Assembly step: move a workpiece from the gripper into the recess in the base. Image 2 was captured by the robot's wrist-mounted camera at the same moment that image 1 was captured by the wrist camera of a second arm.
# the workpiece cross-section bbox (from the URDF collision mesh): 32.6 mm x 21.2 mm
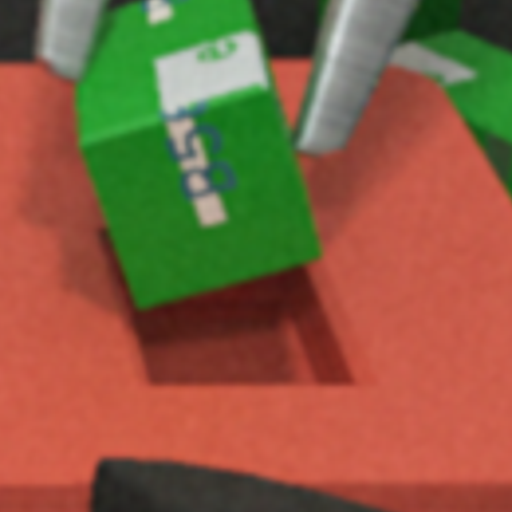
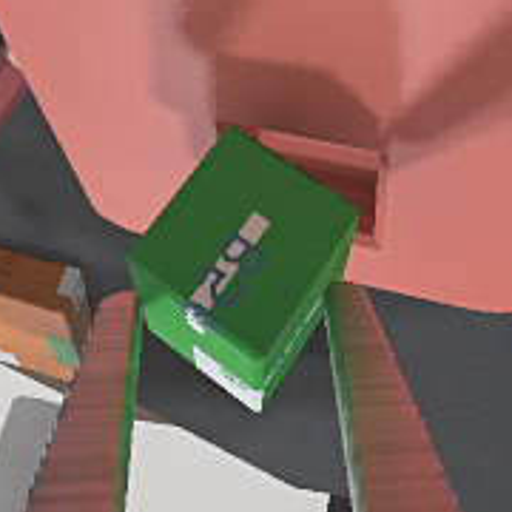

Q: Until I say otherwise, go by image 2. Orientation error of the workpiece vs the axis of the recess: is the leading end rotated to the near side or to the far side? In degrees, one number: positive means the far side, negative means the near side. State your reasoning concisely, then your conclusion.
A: If it were straight, the workpiece would be seen about 69° from end-on
It's seen about 72° from end-on
Its rear end leans 72 - 69 = 3° to the far side, so its leading end points to the near side
Answer: -3

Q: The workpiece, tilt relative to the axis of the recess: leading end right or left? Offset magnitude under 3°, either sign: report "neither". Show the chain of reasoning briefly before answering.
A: Leading end at (291, 207)
20 mm back along its center line: (210, 323)
If it were straight, that would be at (257, 345)
The difference has a component of 51.5 px left
At about 7.32 px/mm, that's 51.5 / 7.32 = 7.0 mm
Its rear end leans asin(7.0 / 20) = 20° that way, so its leading end points right
Answer: right

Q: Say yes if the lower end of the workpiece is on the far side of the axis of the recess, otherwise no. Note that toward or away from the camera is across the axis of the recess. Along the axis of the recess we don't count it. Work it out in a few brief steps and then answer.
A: Image 2: leading end at (291, 207), recess at (304, 190)
Image 1: leading end at (219, 220), recess at (229, 302)
Let g be the gap along the axis, d the offset away from image 2's camera, and s the offset to the right in image 2
s ≈ -1.3 mm
In image 2 it looks 2.8 mm out along the axis: 0.92 g + 0.38 d = 2.8
In image 1 it looks 9.5 mm out along the axis: 0.88 g - 0.48 d + 0.04 s = 9.5
Solving: g = 6.4 mm, d = -8.1 mm
Answer: no

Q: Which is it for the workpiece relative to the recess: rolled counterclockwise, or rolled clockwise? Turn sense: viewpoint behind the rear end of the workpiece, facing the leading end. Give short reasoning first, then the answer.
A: Across its leading end, its midline runs from (238, 171) to (347, 245)
Matched to the recess, that would run from (238, 173) to (347, 243)
So it's rolled about 5° clockwise
Answer: clockwise
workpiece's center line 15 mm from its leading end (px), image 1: (182, 112)
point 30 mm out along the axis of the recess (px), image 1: (249, 66)
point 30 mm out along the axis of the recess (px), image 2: (256, 388)
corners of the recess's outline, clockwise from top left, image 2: (225, 127), (377, 157), (372, 245), (244, 217)
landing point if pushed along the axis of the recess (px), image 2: (301, 168)
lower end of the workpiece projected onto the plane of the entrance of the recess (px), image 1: (215, 269)
